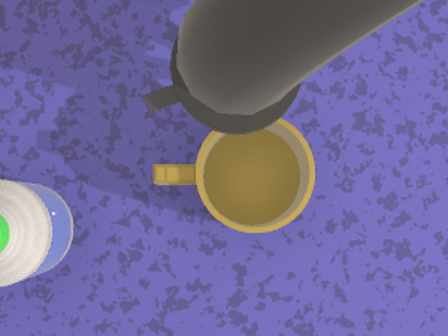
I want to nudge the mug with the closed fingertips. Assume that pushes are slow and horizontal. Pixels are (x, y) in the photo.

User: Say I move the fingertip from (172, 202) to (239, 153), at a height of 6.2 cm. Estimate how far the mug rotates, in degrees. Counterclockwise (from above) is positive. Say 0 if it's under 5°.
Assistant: -22
